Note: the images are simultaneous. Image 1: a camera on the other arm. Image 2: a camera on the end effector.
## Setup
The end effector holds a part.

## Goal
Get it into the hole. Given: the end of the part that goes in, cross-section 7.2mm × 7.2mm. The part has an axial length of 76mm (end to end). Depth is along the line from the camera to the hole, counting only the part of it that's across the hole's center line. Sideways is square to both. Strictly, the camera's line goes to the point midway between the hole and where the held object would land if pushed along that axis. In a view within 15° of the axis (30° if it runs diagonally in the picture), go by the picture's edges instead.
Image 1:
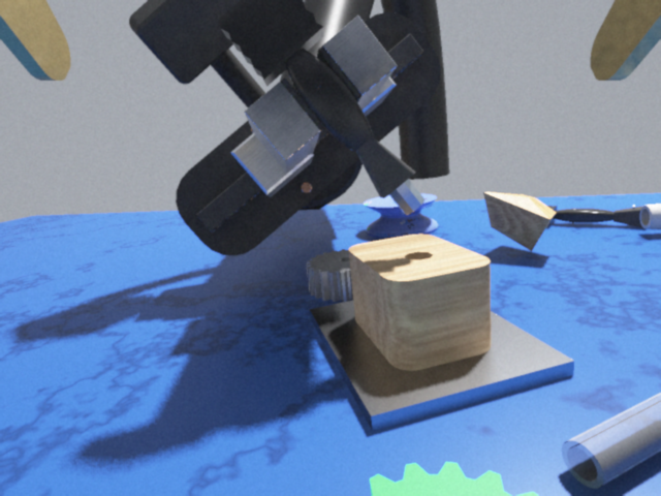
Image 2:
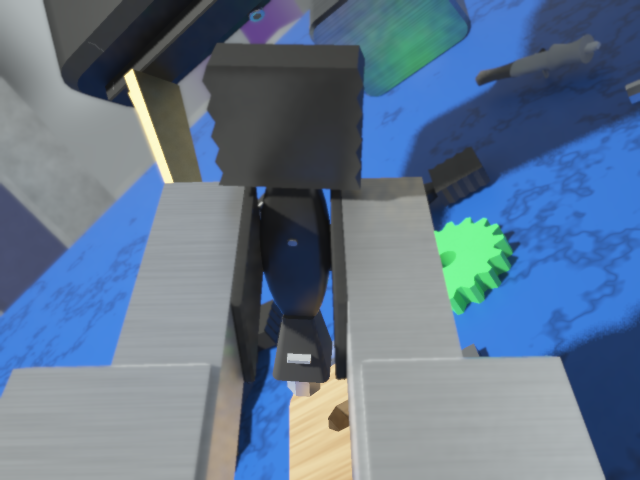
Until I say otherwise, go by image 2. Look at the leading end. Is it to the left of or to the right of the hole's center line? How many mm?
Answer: left, 1.5 mm
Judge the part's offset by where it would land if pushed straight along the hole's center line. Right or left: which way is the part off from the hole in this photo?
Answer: It's off to the left.
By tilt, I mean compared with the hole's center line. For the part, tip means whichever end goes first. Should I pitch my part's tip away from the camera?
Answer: No.
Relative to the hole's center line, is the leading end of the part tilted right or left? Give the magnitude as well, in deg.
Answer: left, 22°
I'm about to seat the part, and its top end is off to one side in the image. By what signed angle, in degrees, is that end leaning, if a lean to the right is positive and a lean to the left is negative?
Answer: 22°
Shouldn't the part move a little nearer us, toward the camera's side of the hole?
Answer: No
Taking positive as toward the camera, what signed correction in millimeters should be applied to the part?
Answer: -1.5 mm
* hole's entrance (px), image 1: (418, 255)
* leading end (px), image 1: (415, 207)
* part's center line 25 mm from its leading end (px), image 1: (363, 143)
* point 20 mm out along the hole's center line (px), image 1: (415, 191)
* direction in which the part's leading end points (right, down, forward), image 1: [0.64, 0.76, 0.12]
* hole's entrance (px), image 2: (343, 415)
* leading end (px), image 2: (304, 383)
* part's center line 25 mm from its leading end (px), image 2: (300, 306)
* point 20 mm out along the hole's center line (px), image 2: (293, 360)
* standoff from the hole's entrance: 14.7 mm
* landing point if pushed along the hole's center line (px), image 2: (341, 423)
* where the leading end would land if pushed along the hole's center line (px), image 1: (417, 253)
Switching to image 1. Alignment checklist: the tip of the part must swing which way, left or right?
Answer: left
